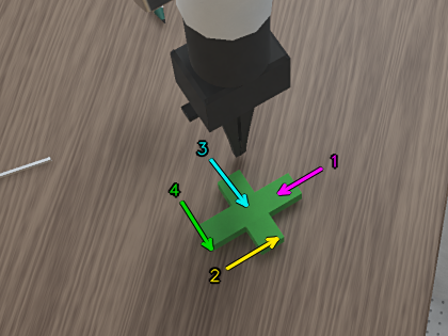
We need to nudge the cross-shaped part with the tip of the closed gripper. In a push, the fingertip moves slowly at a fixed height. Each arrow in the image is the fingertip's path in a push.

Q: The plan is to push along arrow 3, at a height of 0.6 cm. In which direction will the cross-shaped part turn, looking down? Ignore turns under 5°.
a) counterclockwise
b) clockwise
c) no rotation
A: c
